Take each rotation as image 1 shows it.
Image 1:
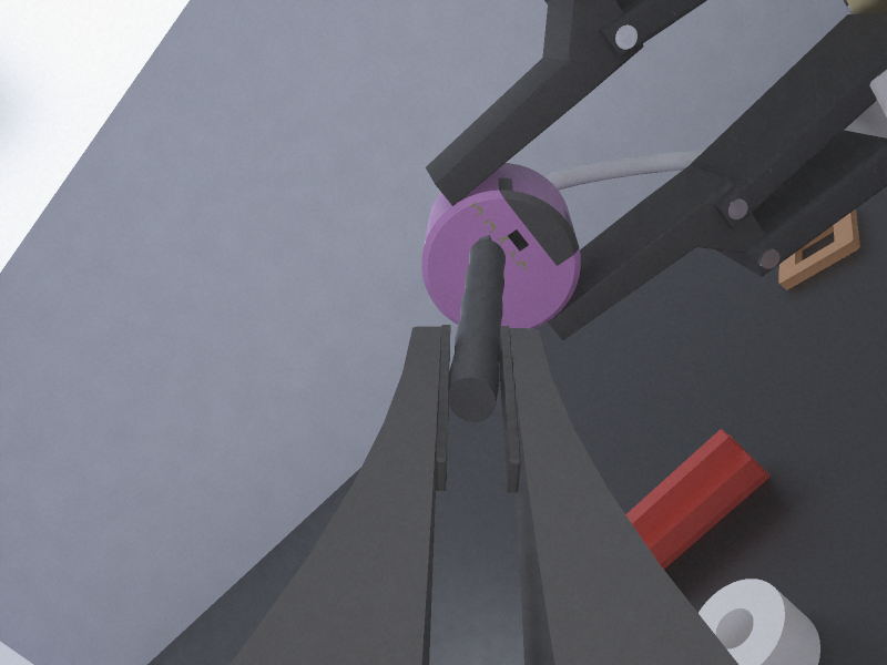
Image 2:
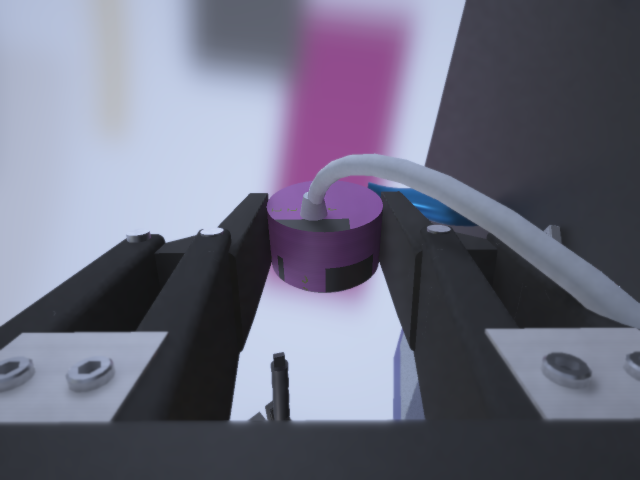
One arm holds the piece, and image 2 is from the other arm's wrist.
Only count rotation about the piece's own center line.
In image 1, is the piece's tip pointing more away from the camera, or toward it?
Away
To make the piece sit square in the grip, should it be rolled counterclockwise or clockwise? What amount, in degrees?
23.0 degrees clockwise
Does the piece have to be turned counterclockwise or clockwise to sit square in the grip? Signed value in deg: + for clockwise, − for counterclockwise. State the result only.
23.0
